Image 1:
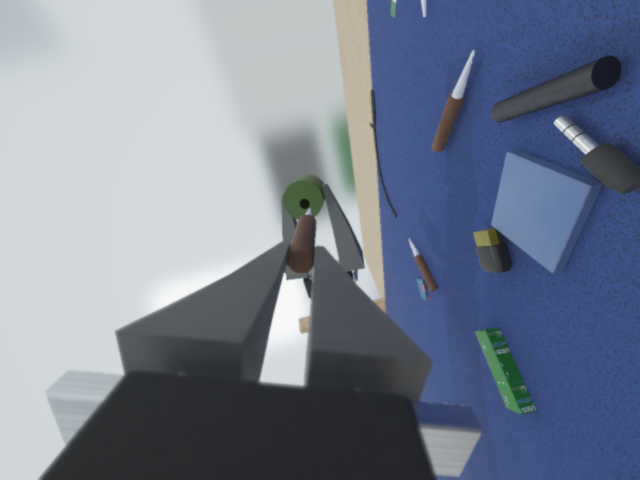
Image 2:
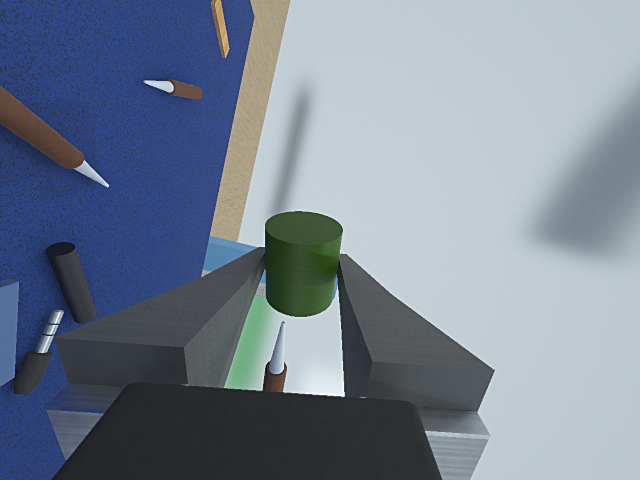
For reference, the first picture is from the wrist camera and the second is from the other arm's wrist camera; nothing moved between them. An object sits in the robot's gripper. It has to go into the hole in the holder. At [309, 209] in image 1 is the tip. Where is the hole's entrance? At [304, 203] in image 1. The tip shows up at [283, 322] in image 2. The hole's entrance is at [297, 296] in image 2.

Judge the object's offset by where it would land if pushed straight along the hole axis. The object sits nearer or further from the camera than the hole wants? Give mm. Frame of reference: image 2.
Nearer, 1.6 mm.
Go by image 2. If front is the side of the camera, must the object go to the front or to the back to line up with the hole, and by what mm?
To the back, 1.6 mm.
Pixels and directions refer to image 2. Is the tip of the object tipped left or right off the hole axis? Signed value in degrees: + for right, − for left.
+5
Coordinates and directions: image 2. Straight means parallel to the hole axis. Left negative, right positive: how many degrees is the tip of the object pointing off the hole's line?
5°
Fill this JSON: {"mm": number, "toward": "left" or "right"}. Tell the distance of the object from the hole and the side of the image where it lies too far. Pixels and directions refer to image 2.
{"mm": 7.4, "toward": "left"}
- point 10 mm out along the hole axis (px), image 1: [302, 206]
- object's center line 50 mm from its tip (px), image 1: [306, 228]
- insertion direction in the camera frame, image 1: [0.10, -0.36, 0.93]
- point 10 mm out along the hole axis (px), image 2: [296, 310]
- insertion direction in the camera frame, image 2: [0.09, -0.88, -0.47]
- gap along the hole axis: 18.1 mm
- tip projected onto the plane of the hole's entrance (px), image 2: [284, 297]
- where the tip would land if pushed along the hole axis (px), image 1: [312, 204]
